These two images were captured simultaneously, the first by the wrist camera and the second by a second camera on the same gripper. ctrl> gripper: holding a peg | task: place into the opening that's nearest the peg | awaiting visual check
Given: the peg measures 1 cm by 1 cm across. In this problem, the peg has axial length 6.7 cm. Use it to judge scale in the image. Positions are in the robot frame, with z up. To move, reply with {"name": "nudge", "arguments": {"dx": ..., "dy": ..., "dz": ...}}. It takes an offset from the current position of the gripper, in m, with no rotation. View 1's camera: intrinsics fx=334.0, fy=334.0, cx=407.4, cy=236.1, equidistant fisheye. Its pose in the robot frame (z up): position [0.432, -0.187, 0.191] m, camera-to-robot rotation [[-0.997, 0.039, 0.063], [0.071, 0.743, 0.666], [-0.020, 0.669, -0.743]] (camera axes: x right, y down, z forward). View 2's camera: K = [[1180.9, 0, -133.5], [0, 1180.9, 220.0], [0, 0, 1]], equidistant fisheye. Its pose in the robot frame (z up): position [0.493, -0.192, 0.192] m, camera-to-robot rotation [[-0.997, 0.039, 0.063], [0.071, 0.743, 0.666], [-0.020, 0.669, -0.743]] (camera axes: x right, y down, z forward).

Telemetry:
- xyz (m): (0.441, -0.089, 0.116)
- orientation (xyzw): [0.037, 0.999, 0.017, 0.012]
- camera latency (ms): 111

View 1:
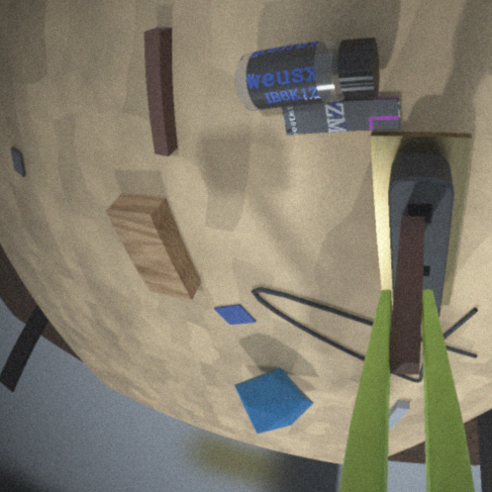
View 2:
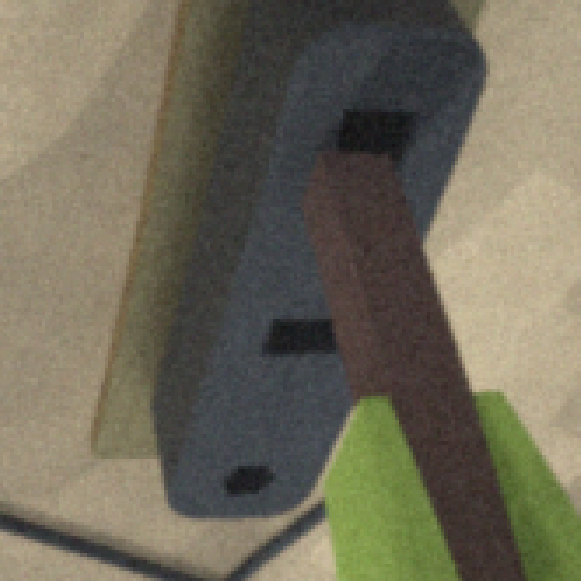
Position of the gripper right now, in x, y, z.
(0.441, -0.089, 0.116)

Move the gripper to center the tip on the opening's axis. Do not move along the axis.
{"name": "nudge", "arguments": {"dx": -0.003, "dy": -0.005, "dz": 0.000}}
